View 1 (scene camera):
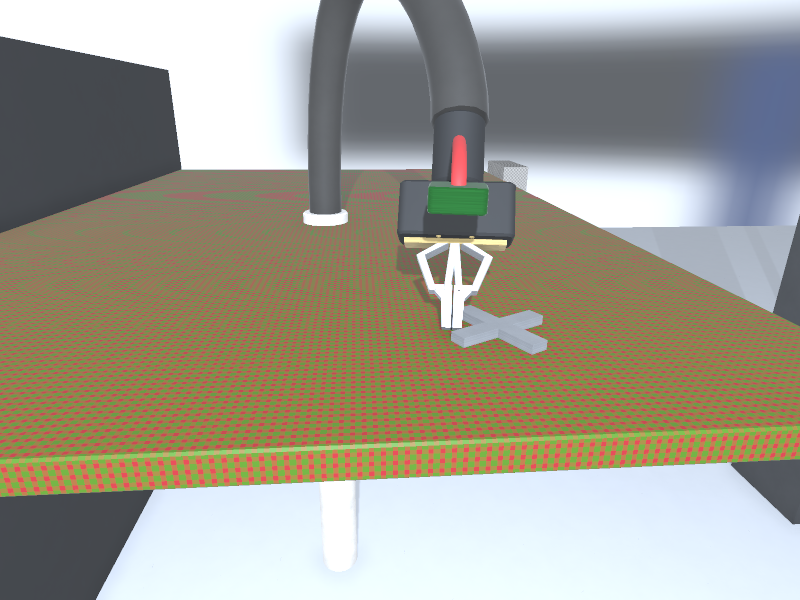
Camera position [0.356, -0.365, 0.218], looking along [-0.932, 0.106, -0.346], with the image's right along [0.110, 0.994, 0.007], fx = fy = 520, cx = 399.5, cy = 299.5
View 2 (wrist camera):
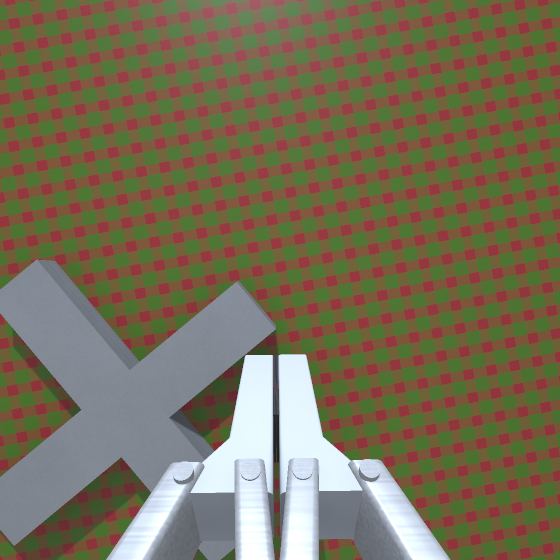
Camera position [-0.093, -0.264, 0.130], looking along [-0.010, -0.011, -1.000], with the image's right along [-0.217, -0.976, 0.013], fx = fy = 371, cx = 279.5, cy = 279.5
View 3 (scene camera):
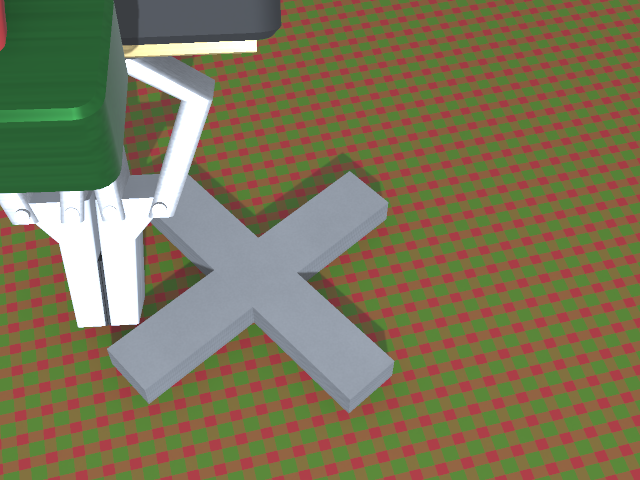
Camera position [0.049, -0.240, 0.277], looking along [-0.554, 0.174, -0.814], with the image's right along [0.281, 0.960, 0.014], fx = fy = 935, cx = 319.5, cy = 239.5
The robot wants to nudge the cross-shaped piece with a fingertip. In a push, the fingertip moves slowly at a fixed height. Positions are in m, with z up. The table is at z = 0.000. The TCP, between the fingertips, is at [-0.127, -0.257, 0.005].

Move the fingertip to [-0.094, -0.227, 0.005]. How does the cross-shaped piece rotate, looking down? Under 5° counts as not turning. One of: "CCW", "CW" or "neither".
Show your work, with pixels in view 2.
The push goes from [275, 378] to [167, 303].
In view 2, it goes mostly left.
The center of mass is at [131, 408].
The push's line passes above the center of mass.
Pushing left, above the center of mass, turns it counterclockwise.
Answer: CCW
